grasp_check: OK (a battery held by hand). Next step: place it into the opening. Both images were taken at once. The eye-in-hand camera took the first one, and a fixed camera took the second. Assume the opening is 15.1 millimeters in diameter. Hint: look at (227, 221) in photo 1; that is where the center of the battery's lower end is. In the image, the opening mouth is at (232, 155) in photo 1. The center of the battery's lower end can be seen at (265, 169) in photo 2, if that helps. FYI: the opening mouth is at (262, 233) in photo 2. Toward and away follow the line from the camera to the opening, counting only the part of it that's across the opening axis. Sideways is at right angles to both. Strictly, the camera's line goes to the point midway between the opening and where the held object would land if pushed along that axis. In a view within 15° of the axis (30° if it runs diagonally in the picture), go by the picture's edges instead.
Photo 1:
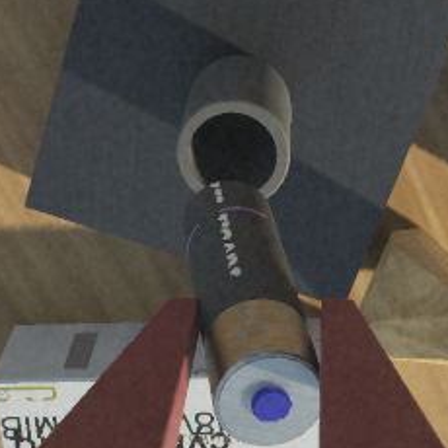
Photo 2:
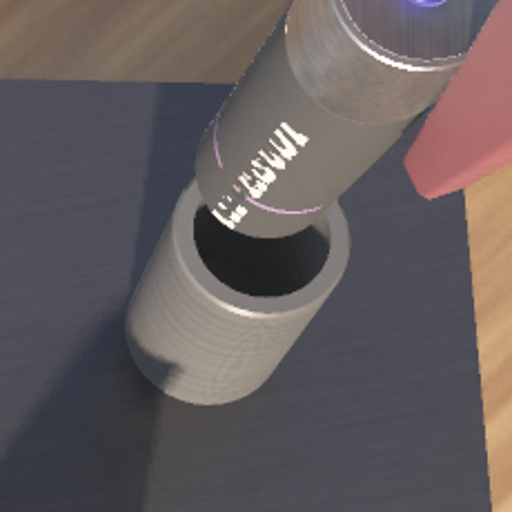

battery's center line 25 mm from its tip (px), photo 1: (246, 300)
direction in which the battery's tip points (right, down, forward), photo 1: [-0.18, -0.52, 0.83]
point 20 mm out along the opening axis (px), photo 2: (312, 149)
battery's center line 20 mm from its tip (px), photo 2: (318, 105)
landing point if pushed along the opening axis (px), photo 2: (223, 244)
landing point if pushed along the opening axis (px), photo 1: (232, 180)

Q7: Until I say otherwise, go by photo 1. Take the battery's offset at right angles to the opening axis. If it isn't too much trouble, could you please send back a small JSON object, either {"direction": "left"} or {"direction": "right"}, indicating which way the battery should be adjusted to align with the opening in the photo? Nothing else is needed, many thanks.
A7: {"direction": "left"}

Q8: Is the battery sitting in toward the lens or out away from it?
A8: out

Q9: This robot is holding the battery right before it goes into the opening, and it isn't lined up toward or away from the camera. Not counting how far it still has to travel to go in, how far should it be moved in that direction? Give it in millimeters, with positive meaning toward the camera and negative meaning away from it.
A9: +4.5 mm
